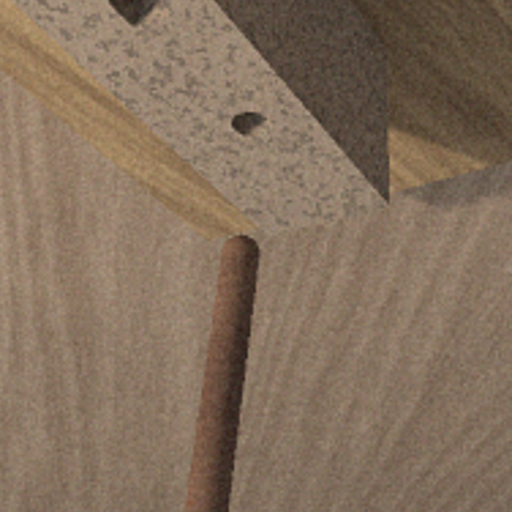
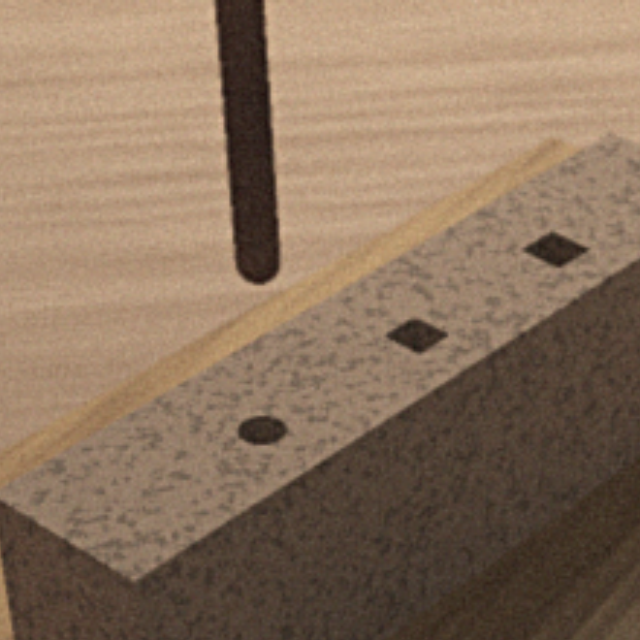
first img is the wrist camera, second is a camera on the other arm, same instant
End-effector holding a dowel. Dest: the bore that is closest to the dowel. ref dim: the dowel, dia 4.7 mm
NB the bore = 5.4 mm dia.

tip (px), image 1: (243,237)
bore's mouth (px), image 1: (251,124)
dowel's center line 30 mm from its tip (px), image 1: (211,470)
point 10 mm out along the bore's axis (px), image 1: (246,185)
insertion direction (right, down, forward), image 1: [-0.05, -0.83, 0.55]
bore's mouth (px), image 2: (262,430)
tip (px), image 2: (259,281)
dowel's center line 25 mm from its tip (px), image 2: (242,42)
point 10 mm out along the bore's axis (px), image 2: (258,351)
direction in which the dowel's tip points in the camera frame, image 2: [-0.02, 0.73, 0.69]
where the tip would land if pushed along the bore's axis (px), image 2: (267,429)
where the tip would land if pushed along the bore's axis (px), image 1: (251,122)
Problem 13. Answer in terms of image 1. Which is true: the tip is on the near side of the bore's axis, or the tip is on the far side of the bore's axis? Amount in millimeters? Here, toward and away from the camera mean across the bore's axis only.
near side, 0.5 mm
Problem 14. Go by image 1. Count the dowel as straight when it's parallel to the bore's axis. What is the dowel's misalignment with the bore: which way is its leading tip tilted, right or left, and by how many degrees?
Right, 3 degrees
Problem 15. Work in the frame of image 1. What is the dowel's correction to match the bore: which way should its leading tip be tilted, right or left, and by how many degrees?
Left, 3 degrees
